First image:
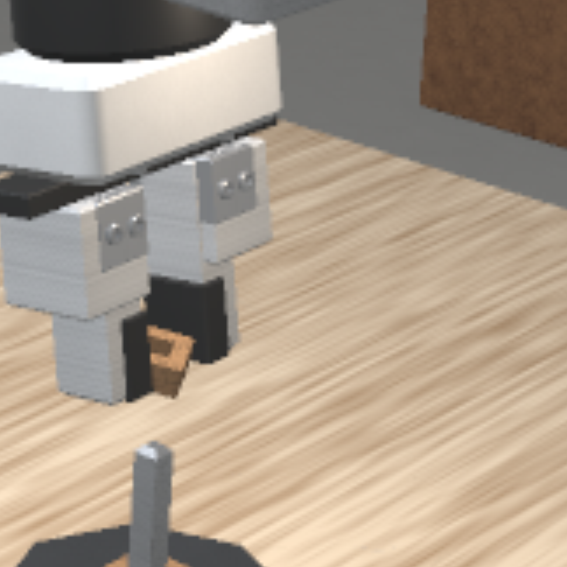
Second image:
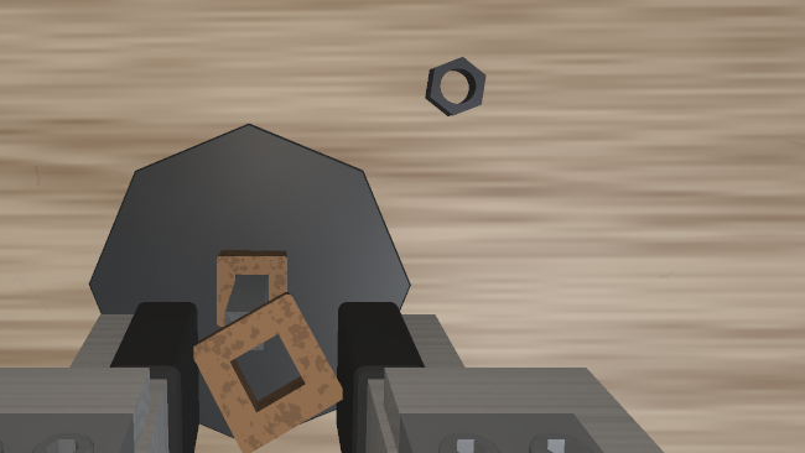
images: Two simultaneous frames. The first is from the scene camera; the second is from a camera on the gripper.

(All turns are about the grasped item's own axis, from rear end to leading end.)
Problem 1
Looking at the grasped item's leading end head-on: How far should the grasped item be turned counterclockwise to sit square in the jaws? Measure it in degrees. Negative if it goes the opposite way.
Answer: 29

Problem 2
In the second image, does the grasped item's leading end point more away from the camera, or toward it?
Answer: away
